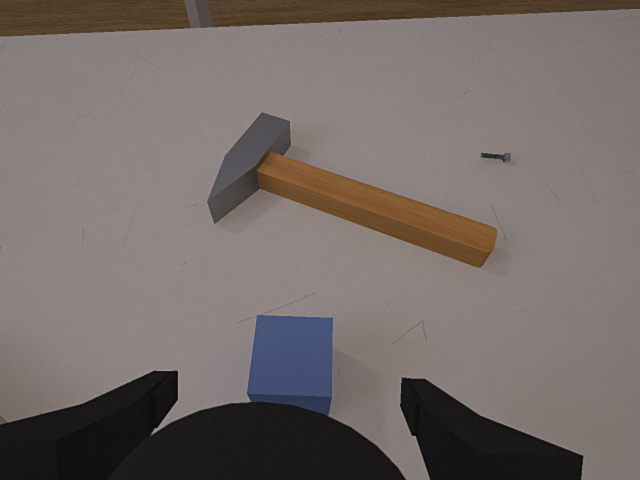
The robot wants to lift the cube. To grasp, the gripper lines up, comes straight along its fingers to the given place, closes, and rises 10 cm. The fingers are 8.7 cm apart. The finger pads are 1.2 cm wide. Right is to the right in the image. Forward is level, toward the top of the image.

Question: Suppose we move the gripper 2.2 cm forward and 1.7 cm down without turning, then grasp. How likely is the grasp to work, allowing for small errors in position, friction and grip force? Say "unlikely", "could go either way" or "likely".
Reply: could go either way

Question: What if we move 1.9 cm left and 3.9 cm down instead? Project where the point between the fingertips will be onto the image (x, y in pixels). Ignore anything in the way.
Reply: (252, 410)

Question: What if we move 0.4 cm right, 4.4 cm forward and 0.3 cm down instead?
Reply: (303, 291)

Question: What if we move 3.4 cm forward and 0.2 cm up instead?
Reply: (292, 306)

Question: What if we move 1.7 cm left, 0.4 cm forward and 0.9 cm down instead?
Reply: (249, 384)

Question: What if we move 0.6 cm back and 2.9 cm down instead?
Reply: (291, 421)

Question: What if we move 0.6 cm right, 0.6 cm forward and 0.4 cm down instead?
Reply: (305, 375)

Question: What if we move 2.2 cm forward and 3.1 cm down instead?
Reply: (294, 359)

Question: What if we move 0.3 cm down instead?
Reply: (289, 390)
